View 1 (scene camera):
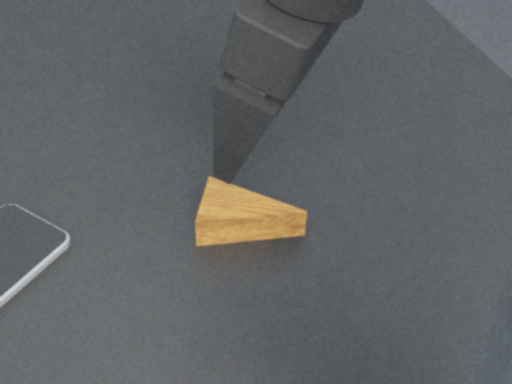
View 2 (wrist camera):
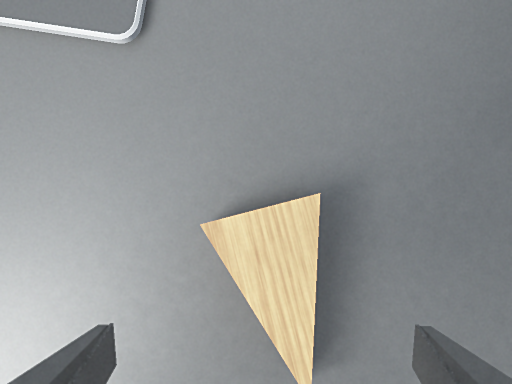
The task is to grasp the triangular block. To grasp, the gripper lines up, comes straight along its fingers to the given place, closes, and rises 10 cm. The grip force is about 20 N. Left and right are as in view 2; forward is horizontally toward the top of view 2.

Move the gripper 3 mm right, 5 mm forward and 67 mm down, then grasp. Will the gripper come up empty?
Yes

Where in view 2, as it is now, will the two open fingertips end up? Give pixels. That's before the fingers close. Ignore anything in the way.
(176, 284) and (365, 285)
